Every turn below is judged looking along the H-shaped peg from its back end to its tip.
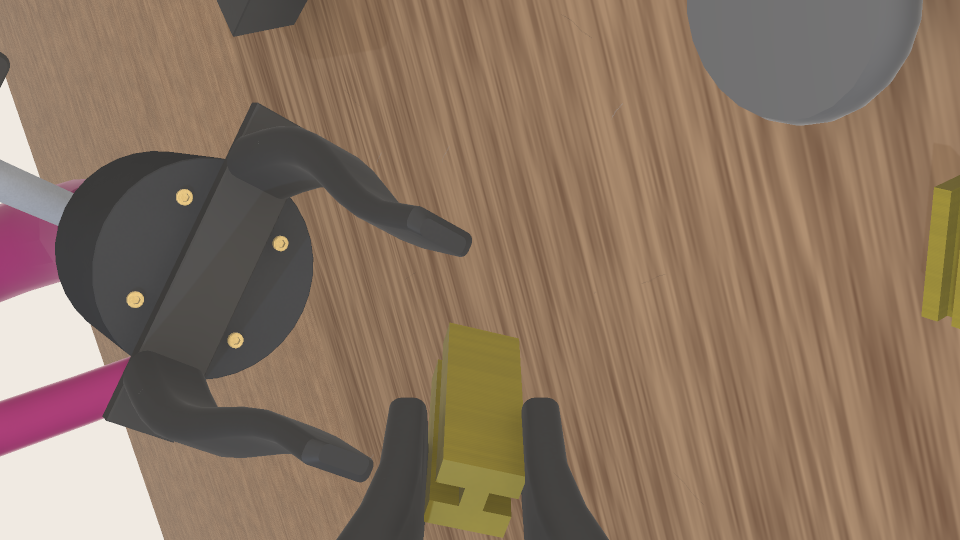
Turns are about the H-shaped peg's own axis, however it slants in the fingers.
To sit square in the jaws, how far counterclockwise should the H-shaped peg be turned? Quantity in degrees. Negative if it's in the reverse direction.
+15.6
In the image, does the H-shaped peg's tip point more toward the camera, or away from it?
away
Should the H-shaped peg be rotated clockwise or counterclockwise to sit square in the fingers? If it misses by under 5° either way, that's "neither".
counterclockwise
